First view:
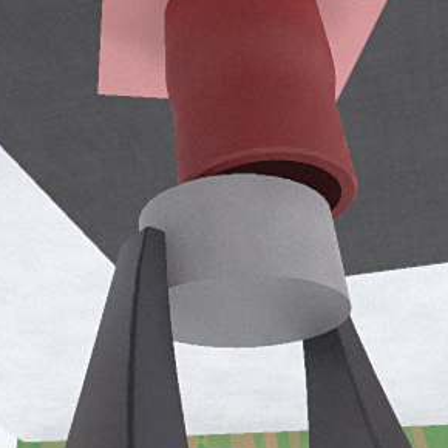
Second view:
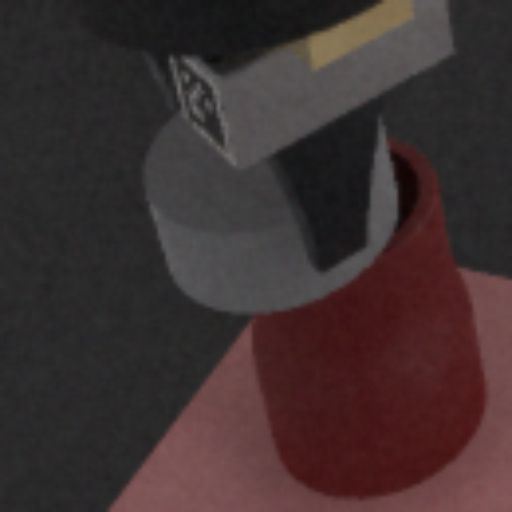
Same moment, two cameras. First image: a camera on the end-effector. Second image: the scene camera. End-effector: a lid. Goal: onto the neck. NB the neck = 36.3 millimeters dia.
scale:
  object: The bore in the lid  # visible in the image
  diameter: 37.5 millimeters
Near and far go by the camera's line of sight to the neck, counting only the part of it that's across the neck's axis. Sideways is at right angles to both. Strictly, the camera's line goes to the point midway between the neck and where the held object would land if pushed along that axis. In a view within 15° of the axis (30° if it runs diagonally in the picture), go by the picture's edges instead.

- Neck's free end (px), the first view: (267, 199)
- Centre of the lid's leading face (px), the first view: (233, 221)
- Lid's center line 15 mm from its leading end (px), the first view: (241, 296)
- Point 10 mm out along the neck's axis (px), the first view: (274, 248)
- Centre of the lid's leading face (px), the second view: (284, 225)
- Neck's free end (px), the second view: (335, 201)
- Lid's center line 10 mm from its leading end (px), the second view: (273, 183)
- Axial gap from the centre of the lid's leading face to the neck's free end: 1 mm
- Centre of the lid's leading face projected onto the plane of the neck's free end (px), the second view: (284, 228)
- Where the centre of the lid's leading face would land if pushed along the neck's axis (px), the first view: (233, 218)
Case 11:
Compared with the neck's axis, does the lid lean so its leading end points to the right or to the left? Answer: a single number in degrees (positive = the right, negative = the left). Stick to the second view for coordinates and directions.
1
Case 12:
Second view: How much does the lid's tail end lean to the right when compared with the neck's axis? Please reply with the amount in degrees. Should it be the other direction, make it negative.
-1
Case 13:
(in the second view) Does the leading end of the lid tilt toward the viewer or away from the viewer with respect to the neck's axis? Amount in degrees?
Away, 1°
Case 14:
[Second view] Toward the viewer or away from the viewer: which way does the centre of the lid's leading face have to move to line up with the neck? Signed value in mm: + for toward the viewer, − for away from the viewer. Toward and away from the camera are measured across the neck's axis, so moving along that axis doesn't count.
-3
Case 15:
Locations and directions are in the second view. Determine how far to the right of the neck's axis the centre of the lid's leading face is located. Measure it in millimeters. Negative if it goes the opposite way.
-9
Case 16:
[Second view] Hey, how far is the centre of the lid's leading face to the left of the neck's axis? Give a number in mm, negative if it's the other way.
9
